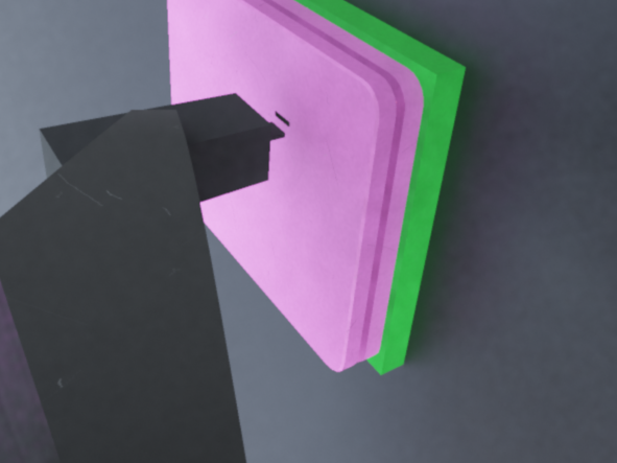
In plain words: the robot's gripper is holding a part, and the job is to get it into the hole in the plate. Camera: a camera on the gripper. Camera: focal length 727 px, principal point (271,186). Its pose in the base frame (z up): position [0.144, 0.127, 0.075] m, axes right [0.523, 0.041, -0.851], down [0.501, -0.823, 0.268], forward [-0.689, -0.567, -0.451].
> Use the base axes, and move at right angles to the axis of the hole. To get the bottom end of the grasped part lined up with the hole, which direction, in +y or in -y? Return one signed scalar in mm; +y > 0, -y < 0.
-0.3
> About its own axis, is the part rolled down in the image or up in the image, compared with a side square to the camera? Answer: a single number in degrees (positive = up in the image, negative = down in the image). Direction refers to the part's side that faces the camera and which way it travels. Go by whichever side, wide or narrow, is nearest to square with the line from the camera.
-34
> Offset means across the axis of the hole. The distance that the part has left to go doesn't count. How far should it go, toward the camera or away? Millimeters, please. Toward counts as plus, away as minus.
-2.8 mm
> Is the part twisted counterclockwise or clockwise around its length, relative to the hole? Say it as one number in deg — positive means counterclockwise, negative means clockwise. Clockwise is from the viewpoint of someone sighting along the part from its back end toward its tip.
0
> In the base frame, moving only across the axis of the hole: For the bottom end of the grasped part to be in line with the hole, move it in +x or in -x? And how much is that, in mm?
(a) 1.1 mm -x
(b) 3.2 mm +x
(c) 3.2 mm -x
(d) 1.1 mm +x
c
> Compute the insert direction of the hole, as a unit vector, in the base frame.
[0.00, 0.00, -1.00]
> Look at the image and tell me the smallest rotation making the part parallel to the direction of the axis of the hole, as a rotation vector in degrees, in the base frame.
[0, 1, 0]
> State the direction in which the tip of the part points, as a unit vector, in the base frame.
[0.02, -0.01, -1.00]
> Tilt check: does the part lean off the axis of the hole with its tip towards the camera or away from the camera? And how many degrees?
Towards, 1 degree
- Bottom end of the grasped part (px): (278,129)
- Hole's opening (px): (282,118)
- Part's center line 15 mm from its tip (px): (196,150)
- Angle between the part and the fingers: 59 degrees
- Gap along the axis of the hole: 2.8 mm
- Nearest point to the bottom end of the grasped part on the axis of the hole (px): (268,122)
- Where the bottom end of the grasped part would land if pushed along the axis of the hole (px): (292,125)
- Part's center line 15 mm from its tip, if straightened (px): (197,151)
